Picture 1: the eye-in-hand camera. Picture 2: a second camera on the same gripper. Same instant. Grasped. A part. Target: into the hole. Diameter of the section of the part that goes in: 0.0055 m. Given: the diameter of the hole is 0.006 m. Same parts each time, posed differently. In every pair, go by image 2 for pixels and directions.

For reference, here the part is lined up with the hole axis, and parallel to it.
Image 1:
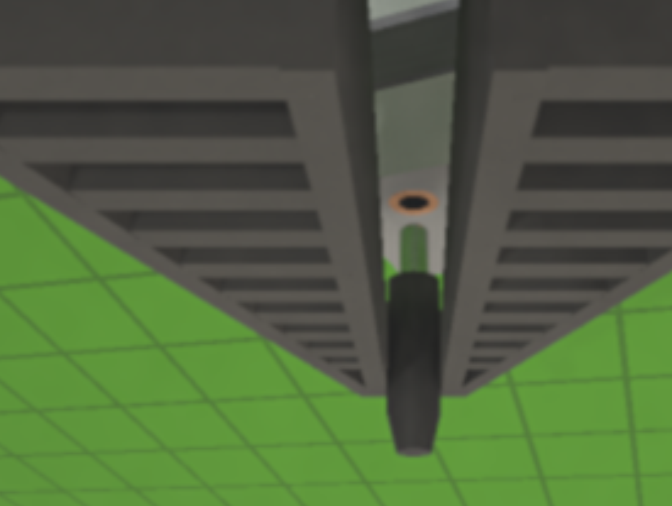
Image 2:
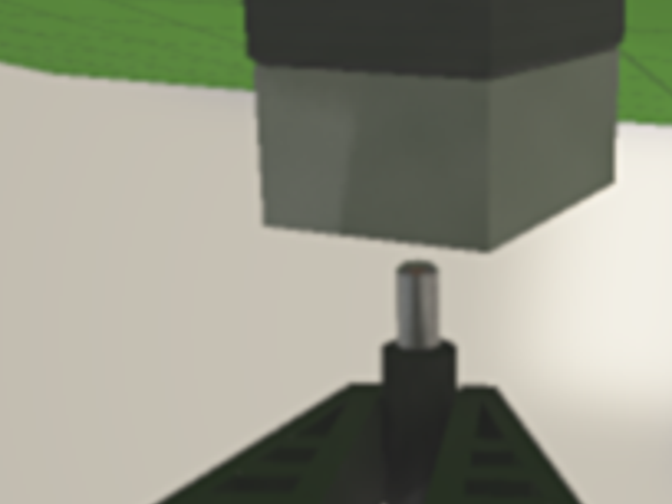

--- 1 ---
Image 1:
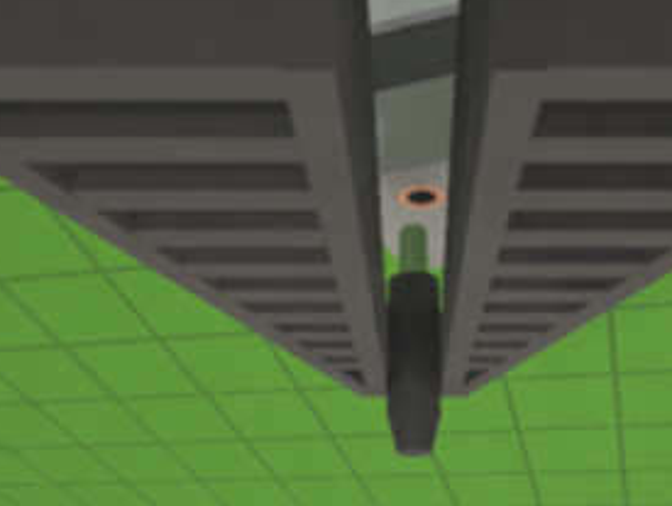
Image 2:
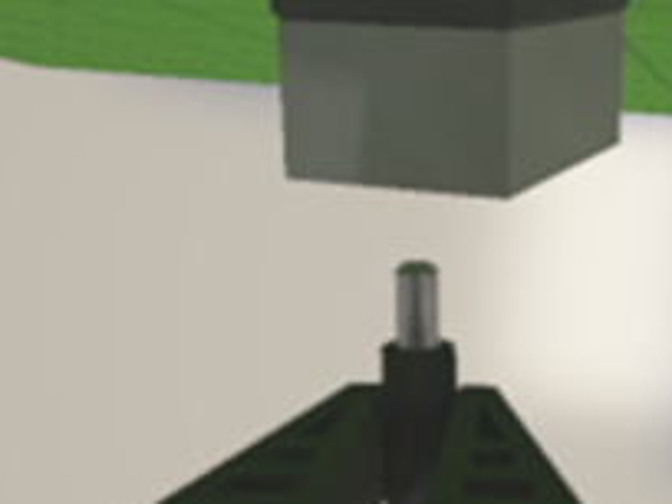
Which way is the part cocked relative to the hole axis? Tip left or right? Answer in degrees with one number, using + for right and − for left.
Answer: 0
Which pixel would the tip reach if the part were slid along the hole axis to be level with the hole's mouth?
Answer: [415, 183]
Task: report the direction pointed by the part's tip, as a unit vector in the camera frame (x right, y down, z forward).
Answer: [0.01, -0.95, -0.31]
